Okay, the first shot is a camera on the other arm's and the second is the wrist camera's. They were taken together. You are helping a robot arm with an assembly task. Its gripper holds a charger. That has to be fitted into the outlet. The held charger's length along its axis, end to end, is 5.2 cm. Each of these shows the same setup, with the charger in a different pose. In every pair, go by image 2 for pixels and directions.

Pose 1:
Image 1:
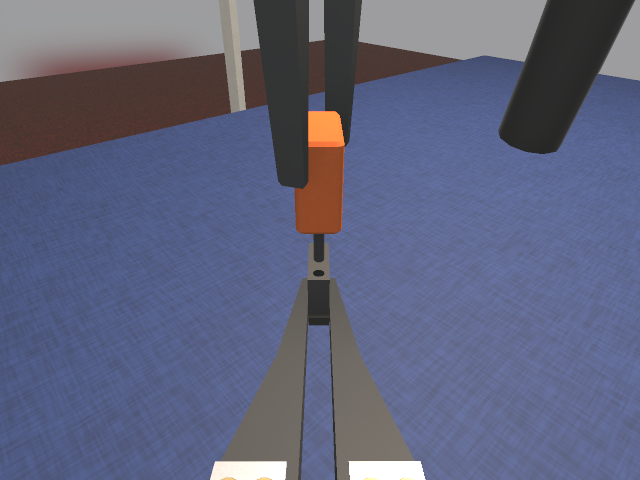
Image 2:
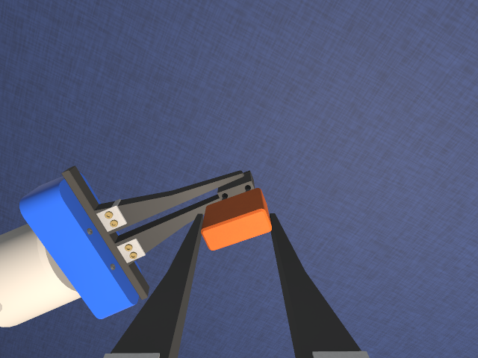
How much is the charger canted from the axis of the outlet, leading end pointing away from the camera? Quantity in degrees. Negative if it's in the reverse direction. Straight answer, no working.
0

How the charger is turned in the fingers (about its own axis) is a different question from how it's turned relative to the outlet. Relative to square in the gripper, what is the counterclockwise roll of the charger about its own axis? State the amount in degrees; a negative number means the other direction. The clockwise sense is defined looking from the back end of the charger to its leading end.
+21

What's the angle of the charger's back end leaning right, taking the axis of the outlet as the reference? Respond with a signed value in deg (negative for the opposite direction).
0

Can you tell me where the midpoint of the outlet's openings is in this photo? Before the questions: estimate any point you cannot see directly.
(236, 191)

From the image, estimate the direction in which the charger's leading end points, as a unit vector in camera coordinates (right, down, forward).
[-0.01, -0.36, 0.93]

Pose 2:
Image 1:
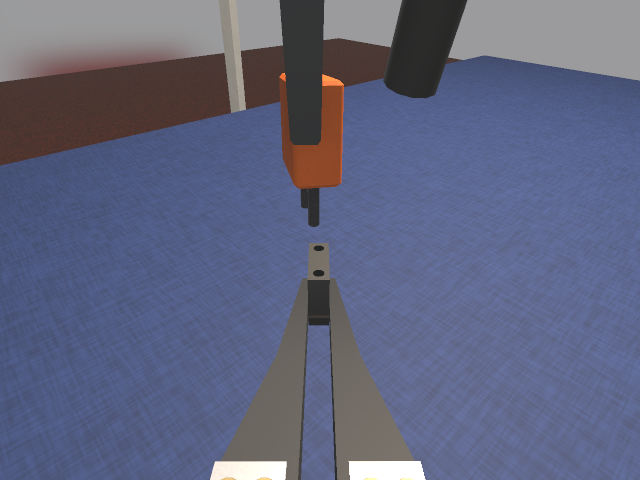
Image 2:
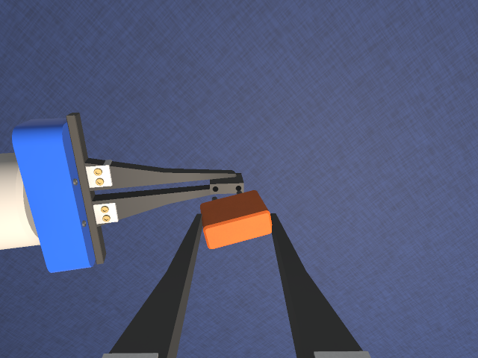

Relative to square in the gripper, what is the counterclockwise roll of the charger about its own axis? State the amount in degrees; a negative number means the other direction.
+11

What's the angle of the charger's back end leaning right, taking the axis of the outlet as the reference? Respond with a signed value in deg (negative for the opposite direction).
+6

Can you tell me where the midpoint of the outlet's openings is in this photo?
(227, 188)

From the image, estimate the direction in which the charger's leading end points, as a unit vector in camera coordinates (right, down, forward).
[-0.18, -0.35, 0.92]
